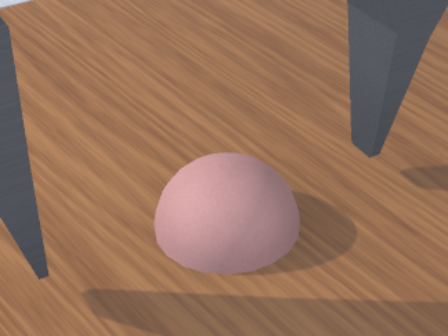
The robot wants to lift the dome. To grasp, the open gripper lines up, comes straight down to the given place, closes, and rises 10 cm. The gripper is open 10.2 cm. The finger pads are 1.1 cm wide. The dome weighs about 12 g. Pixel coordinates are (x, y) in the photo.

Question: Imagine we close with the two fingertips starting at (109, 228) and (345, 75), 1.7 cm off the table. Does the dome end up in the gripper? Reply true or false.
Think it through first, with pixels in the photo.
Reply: Way in: clear.
The fingers overlap it by 0.4 cm from their tips.
They meet a corner or a slope.
That's too steep for friction to hold.
Answer: false
